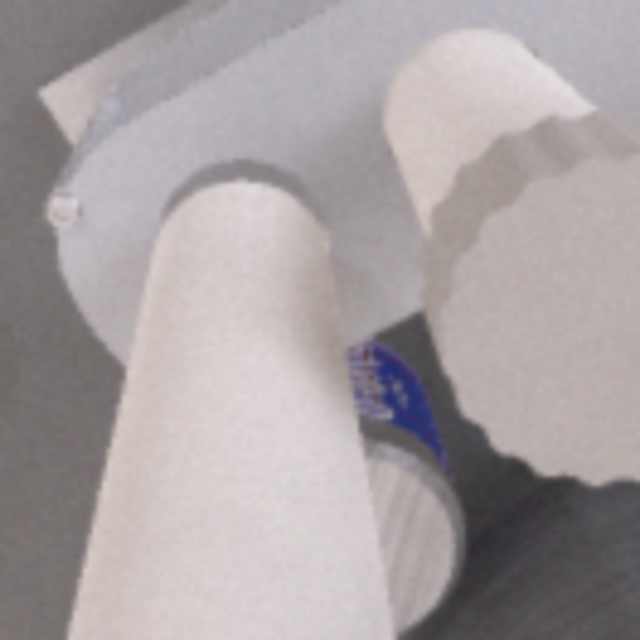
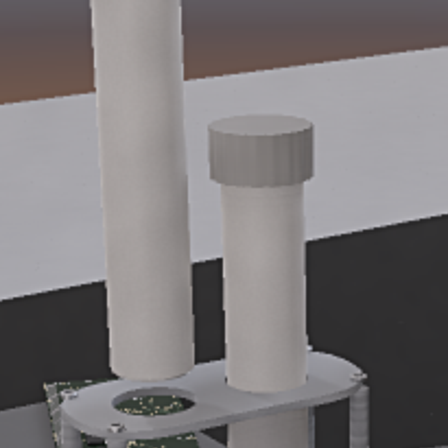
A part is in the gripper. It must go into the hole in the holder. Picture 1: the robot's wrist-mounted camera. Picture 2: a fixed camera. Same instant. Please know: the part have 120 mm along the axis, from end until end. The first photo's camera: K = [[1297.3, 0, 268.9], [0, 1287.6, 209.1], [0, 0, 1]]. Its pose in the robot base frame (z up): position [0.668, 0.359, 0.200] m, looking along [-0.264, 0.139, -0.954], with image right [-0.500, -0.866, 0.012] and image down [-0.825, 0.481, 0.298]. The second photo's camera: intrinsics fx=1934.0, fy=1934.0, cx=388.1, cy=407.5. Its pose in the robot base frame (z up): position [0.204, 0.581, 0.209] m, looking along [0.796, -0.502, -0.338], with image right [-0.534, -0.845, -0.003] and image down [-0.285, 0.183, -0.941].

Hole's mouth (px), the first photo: (242, 242)
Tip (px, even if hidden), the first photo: (241, 262)
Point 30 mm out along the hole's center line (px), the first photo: (240, 335)
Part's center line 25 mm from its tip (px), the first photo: (239, 346)
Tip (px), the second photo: (153, 369)
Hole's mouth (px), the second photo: (154, 401)
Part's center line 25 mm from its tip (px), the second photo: (148, 273)
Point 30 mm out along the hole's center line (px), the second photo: (149, 286)
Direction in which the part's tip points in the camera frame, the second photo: [0.00, 0.94, 0.34]
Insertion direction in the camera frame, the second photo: [0.00, 0.94, 0.34]
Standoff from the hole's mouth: 8.2 mm
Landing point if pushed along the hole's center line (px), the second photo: (154, 400)
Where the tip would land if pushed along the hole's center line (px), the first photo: (242, 240)
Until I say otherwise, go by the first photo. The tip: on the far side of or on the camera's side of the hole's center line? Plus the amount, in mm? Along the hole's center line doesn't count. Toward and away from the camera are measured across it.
0.2 mm to the camera's side
